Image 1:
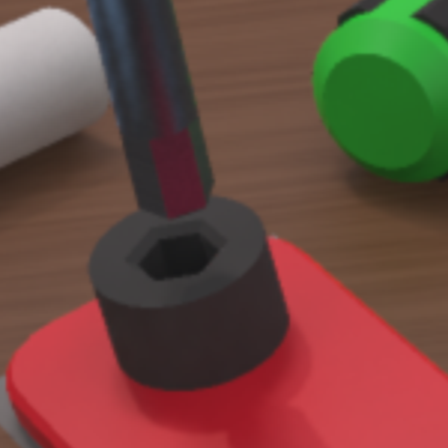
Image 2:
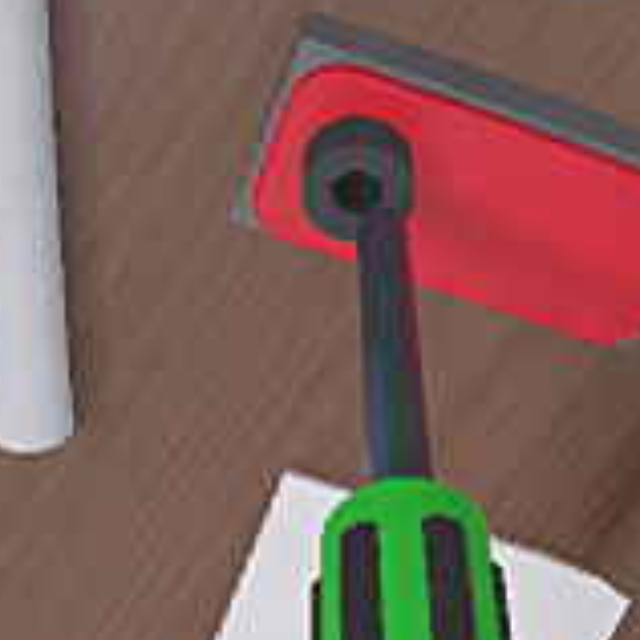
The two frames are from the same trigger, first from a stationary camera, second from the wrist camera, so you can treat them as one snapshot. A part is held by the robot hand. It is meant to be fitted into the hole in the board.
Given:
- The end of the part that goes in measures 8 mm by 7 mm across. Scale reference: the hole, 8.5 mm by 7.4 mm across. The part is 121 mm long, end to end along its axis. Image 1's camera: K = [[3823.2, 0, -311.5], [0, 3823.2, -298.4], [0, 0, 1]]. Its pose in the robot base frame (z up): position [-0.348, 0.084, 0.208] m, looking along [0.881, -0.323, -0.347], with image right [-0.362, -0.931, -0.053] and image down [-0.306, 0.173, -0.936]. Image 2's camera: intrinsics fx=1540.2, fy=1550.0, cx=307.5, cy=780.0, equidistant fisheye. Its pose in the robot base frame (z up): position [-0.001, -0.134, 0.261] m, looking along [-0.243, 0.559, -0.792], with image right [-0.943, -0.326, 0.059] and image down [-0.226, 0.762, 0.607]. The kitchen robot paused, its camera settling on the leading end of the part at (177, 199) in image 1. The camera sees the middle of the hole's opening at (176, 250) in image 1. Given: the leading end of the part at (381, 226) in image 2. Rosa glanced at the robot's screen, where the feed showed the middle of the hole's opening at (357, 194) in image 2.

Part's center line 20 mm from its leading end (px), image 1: (136, 30)
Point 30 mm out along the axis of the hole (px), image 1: (100, 4)
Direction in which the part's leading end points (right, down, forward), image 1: [0.25, 0.87, 0.42]
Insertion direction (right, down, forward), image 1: [0.30, 0.86, 0.42]
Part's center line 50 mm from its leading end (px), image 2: (395, 415)
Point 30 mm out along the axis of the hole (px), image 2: (356, 298)
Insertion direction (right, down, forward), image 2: [0.03, -0.79, 0.62]
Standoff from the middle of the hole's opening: 8 mm
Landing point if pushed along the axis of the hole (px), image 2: (381, 200)
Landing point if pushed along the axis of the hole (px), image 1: (197, 265)
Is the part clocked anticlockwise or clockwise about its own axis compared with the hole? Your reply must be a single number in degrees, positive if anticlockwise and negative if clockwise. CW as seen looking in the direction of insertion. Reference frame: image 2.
19
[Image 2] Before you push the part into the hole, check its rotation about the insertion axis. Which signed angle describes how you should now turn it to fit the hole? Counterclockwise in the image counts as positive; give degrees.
-19°
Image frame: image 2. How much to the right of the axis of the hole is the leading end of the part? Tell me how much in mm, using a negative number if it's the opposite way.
4
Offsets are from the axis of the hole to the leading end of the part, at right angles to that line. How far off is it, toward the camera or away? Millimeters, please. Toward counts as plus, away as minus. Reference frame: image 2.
-1 mm
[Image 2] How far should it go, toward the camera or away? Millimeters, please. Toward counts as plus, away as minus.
+1 mm
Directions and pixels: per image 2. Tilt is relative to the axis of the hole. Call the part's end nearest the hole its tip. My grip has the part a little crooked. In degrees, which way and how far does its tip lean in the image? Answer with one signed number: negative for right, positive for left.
2°
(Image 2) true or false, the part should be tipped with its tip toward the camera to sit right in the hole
true
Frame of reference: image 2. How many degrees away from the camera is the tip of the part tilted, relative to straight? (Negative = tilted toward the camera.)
2°
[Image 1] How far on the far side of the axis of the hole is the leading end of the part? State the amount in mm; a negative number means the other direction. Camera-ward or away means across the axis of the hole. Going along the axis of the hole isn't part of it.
-4
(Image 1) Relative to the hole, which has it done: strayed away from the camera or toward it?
toward
